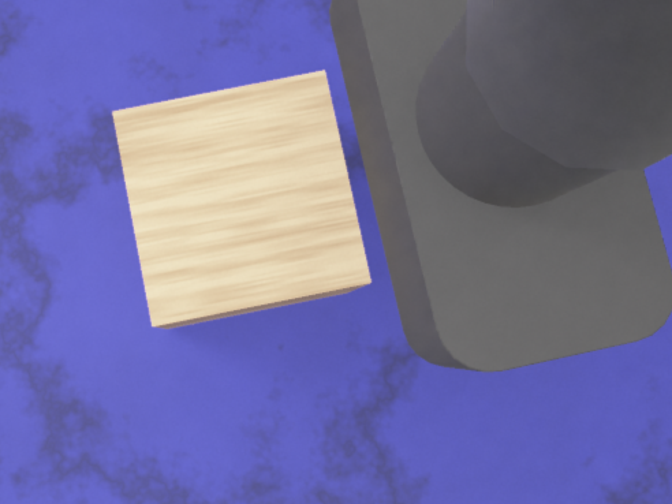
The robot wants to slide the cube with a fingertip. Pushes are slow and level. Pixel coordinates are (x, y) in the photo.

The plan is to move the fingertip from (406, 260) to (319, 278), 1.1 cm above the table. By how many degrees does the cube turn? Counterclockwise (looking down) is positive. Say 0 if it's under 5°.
-18
